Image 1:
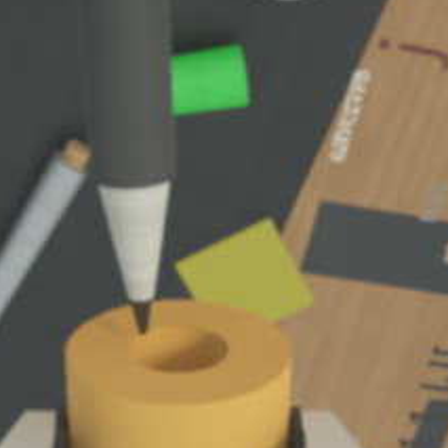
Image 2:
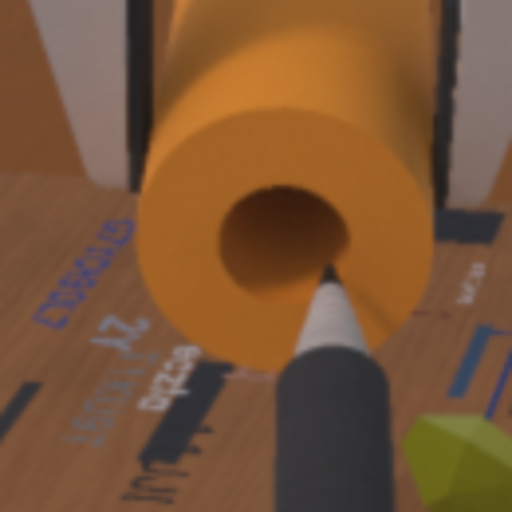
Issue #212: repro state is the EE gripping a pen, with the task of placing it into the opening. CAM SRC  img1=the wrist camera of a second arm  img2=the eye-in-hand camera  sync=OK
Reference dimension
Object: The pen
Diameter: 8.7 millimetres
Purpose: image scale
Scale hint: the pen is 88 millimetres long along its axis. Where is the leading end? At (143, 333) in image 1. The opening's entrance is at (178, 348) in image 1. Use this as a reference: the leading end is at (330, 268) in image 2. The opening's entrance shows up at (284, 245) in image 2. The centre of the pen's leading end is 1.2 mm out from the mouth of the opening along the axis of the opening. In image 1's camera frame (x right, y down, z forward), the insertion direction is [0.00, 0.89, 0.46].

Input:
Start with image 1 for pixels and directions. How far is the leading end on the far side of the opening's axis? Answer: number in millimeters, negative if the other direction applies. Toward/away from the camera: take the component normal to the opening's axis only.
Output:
1.2

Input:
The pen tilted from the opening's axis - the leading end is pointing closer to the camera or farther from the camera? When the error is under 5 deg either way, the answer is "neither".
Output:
neither

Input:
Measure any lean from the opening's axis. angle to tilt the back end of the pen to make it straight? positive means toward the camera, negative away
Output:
+2°

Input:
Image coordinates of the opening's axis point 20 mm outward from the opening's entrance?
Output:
(177, 173)

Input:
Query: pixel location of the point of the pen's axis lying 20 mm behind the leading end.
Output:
(132, 156)

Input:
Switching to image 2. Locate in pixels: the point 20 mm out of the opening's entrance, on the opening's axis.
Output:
(273, 377)

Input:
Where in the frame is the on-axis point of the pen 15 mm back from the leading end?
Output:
(332, 371)

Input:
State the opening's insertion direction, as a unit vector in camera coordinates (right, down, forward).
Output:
[0.01, -0.65, 0.76]

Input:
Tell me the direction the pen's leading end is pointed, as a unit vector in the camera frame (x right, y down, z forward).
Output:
[-0.03, -0.68, 0.73]

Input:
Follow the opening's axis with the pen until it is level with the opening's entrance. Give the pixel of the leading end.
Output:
(330, 260)

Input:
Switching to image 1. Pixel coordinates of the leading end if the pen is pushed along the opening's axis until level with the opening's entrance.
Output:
(143, 343)
